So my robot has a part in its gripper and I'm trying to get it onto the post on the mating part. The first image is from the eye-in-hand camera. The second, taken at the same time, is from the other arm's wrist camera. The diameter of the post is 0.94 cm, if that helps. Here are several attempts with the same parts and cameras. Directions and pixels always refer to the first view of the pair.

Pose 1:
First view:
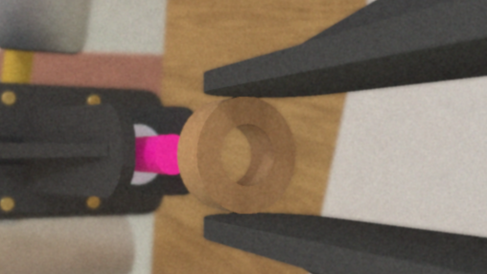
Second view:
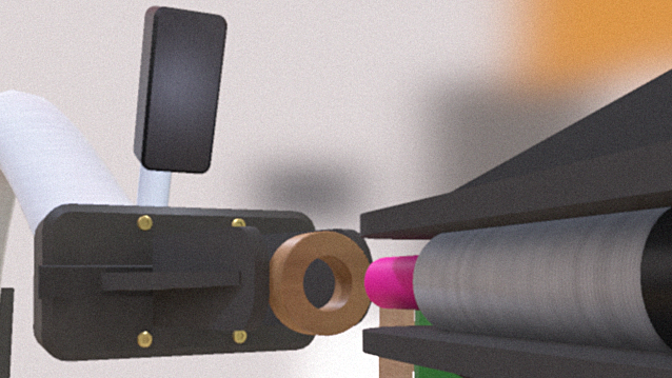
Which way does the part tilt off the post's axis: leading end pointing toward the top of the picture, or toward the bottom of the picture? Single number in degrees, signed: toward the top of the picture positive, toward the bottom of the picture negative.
0
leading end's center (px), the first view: [225, 154]
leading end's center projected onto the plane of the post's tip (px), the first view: [172, 154]

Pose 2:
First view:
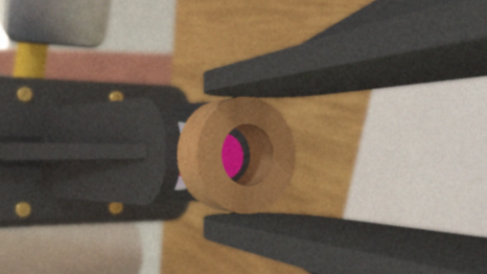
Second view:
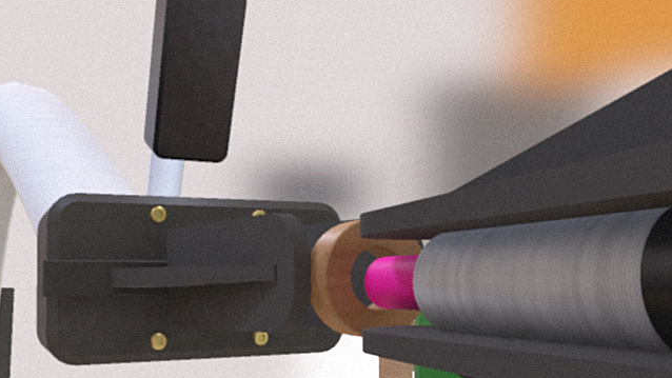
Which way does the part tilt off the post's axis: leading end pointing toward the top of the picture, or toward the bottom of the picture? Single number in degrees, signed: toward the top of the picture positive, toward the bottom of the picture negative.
0
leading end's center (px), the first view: [225, 154]
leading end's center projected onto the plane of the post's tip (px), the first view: [219, 154]

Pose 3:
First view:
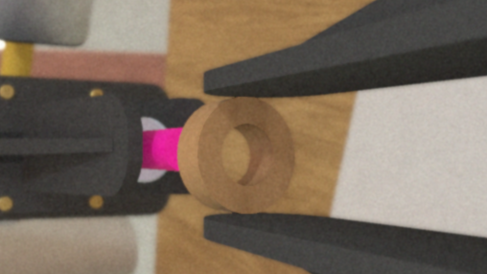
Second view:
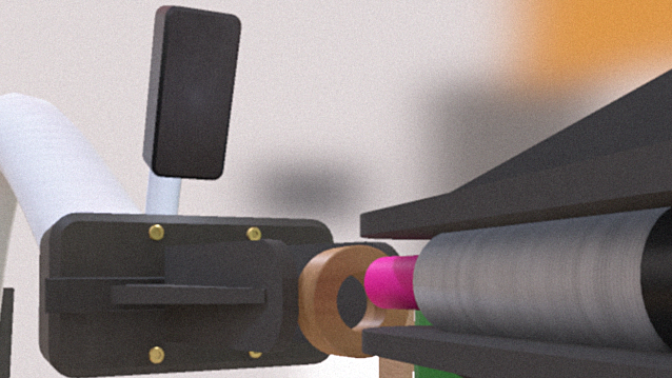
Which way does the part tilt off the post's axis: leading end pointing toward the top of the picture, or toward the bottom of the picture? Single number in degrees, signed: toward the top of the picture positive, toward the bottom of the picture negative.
-1
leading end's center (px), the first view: [225, 155]
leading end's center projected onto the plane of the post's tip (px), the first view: [198, 155]

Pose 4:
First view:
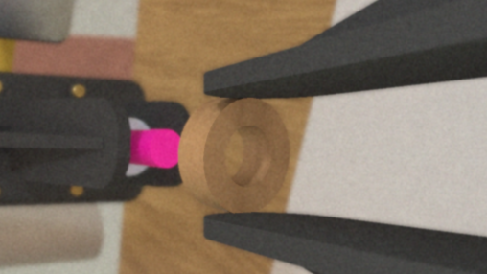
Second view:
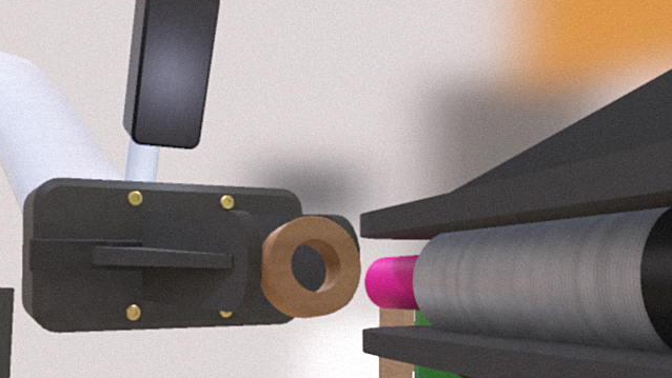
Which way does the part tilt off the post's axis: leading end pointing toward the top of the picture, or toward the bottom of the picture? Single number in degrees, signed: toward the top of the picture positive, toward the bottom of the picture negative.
3
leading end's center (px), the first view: [221, 152]
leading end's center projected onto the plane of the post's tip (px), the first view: [152, 148]

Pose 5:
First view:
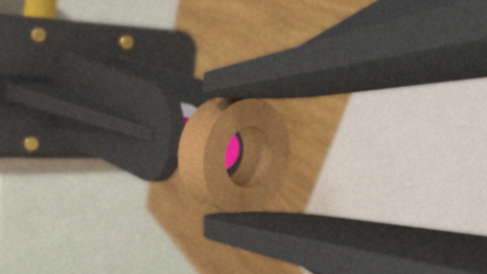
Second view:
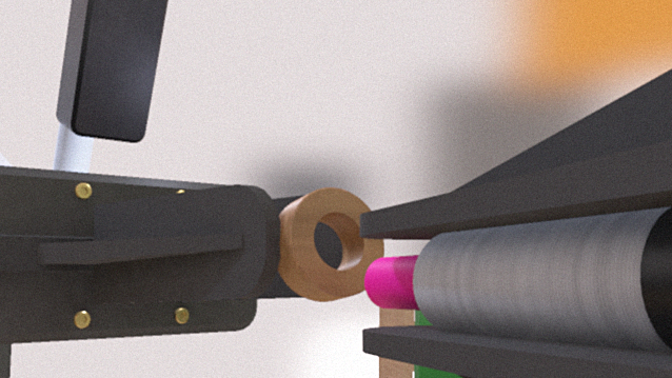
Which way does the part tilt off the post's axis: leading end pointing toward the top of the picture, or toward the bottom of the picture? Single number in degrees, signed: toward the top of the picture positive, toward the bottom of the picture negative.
-7
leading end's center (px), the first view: [221, 151]
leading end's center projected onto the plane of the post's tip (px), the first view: [190, 139]
